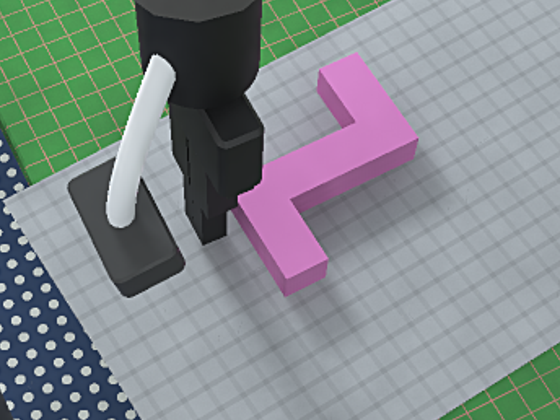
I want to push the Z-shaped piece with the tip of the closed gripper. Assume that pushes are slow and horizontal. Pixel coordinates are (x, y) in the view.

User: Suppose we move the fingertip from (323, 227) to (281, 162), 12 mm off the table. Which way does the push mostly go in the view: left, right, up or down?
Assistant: up

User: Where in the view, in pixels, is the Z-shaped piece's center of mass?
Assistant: (322, 170)

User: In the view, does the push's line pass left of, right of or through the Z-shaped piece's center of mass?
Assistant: Left of it

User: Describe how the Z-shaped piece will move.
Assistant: It slides, and turns clockwise by about 25° (seen from above).
